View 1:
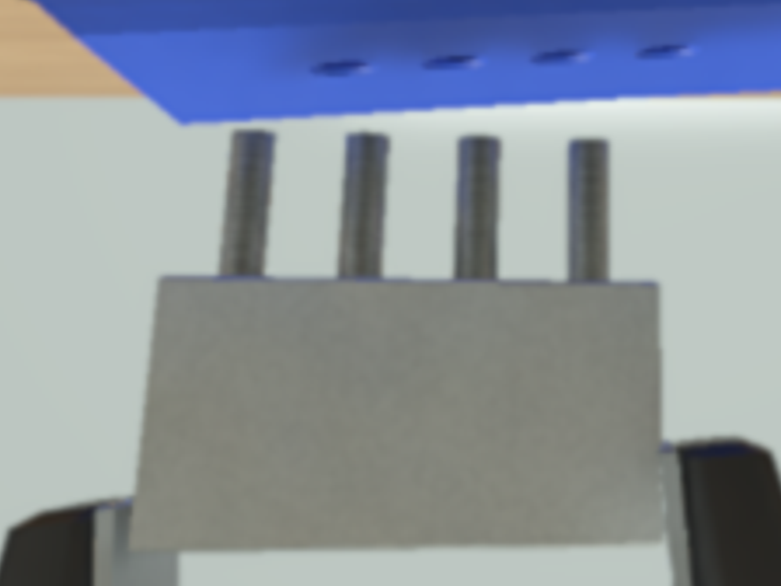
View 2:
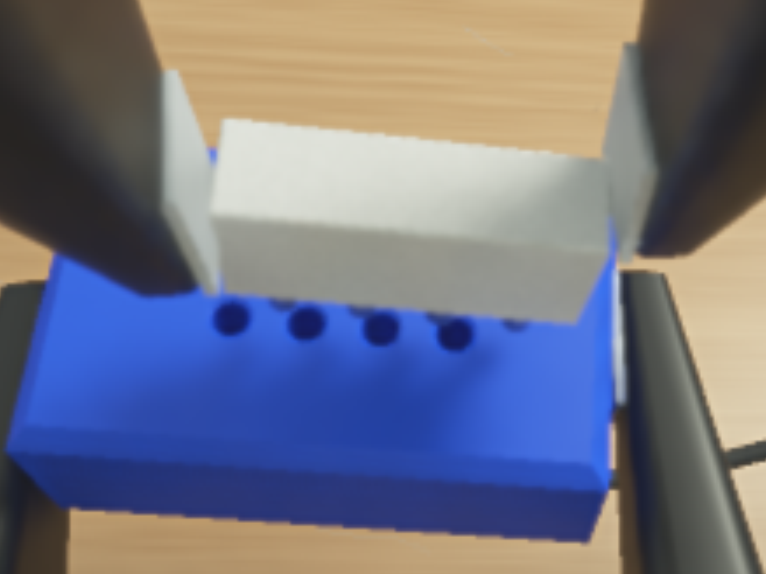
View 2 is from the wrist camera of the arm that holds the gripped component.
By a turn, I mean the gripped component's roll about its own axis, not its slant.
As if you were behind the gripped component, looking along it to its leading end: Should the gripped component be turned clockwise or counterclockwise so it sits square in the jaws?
Counterclockwise

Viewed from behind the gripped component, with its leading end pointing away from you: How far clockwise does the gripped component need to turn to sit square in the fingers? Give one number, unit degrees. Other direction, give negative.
-8
